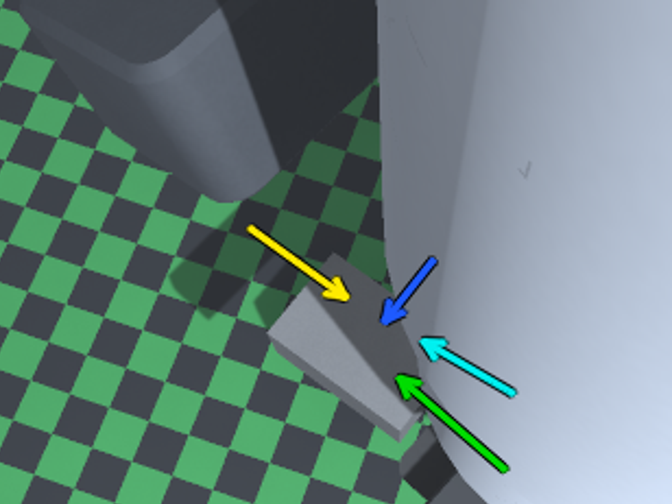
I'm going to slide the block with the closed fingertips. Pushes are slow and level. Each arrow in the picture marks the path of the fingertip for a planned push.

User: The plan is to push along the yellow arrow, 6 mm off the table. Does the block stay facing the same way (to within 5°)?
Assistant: No.
